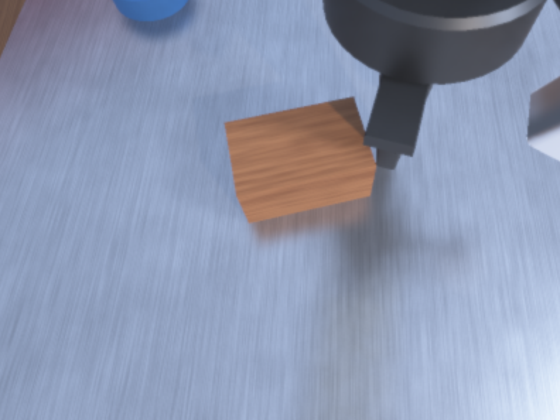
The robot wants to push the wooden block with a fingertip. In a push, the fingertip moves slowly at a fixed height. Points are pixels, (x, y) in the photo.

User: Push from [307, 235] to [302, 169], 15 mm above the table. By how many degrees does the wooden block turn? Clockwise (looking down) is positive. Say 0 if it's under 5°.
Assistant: 0
